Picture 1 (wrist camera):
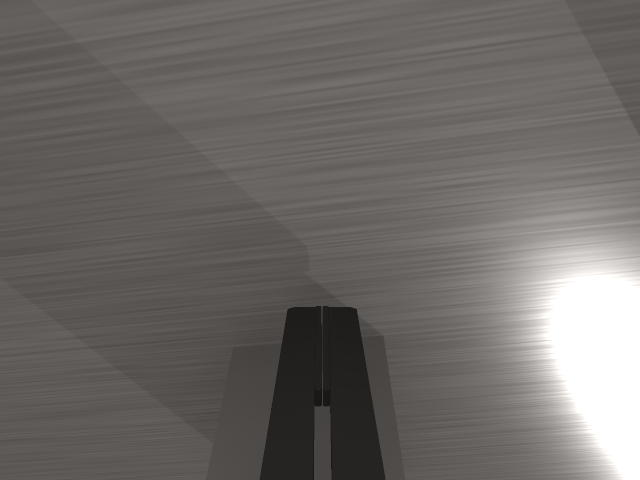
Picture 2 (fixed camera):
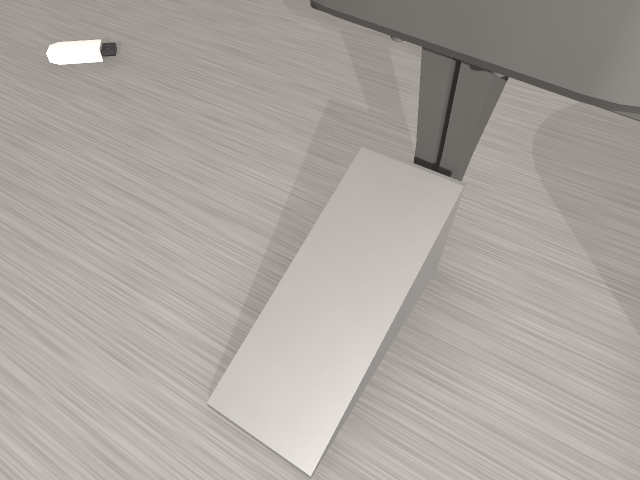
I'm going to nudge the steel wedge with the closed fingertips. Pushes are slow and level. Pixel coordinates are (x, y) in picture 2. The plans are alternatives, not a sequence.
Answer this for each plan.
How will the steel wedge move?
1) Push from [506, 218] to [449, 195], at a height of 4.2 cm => It slides, and turns counterclockwise by about 10° (seen from above).
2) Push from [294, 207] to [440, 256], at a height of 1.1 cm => It slides, and turns clockwise by about 45° (seen from above).
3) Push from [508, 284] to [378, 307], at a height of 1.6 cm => It slides, and turns clockwise by about 10° (seen from above).
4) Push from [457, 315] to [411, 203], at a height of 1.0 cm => It slides, and turns counterclockwise by about 20° (seen from above).
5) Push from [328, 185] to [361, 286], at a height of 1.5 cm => It slides, and turns clockwise by about 15° (seen from above).
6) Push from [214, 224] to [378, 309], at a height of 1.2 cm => It slides, and turns counterclockwise by about 25° (seen from above).
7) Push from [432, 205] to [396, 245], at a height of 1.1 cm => It slides along with almost no turn.
